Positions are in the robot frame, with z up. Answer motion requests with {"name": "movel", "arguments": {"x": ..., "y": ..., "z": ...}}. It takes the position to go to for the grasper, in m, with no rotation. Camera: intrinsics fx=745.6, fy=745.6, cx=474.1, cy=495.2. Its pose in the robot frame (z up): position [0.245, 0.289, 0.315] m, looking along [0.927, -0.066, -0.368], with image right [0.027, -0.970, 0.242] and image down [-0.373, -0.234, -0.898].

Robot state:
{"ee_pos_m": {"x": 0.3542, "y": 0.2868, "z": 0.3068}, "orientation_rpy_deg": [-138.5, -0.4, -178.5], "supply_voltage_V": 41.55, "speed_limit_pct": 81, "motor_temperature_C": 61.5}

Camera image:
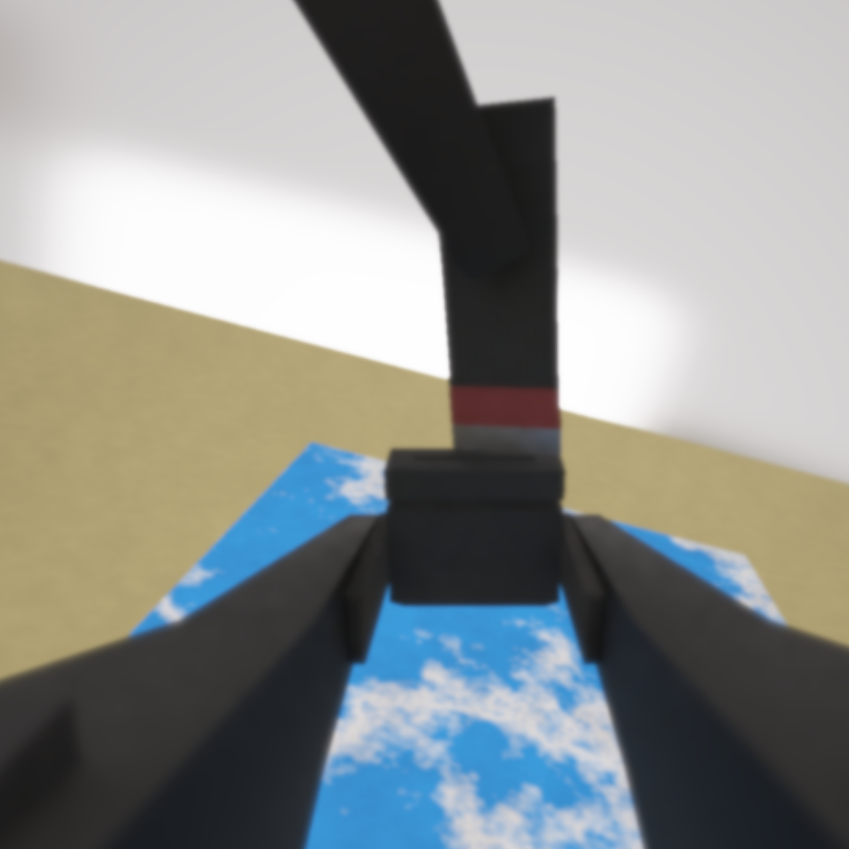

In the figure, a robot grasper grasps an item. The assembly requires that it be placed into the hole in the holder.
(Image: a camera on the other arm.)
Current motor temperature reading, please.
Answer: 61.5 C

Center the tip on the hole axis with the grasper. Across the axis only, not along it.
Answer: {"name": "movel", "arguments": {"x": 0.3530, "y": 0.2915, "z": 0.3056}}

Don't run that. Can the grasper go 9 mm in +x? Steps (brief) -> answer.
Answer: Now at {"x": 0.3542, "y": 0.2868, "z": 0.3068}
Move by {"x": 0.0090, "y": 0.0000, "z": 0.0000}
x: 0.3542 + 0.0090 = 0.3632
y: 0.2868 + 0.0000 = 0.2868
z: 0.3068 + 0.0000 = 0.3068
Answer: {"name": "movel", "arguments": {"x": 0.3632, "y": 0.2868, "z": 0.3068}}
